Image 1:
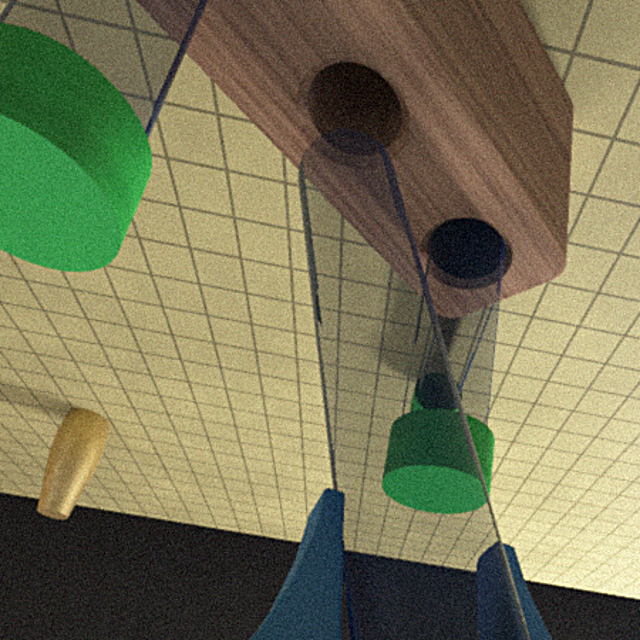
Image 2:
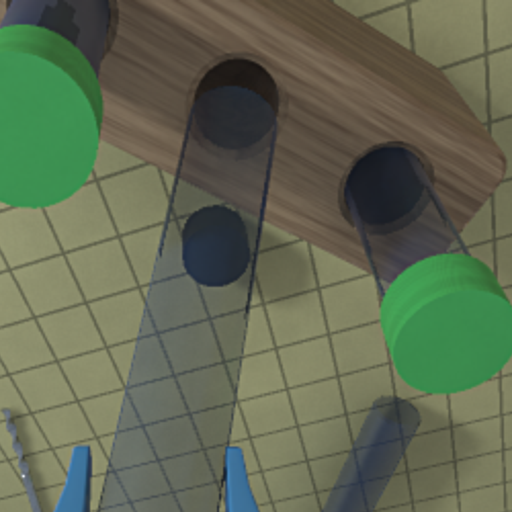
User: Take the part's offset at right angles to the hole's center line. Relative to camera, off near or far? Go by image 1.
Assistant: Far

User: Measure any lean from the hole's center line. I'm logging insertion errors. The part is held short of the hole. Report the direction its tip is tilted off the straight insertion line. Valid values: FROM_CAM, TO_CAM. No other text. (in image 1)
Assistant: FROM_CAM

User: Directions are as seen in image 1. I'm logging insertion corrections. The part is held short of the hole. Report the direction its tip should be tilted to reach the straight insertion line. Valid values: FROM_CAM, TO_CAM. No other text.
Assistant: TO_CAM

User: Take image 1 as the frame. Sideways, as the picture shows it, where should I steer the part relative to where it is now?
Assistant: Further left

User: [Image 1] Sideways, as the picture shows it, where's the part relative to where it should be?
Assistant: Too far right

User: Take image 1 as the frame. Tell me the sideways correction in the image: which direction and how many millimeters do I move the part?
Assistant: Left, 1 mm

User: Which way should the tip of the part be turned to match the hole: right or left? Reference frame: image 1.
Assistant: Right
